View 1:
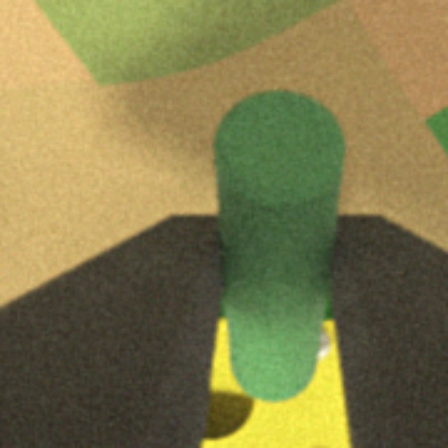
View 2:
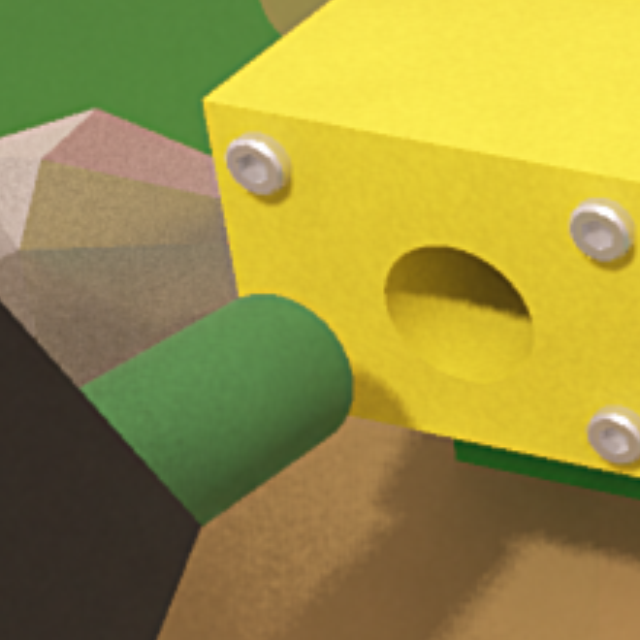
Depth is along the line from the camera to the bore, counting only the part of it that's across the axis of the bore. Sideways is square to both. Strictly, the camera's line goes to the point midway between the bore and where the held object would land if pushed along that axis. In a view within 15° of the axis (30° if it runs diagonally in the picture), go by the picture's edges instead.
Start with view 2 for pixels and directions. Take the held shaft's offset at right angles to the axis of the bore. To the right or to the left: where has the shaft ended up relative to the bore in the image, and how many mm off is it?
To the left, 8 mm

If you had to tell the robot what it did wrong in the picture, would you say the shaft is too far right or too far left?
I'd say it's too far left.

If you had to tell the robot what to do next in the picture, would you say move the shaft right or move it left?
I'd say move it right.

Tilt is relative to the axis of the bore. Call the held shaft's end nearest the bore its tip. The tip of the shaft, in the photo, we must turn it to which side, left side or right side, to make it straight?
left

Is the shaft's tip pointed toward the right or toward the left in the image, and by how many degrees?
Toward the right, 8°

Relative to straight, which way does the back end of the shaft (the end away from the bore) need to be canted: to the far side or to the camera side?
Far side

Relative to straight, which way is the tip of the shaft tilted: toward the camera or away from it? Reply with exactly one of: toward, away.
away

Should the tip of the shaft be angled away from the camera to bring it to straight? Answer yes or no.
no
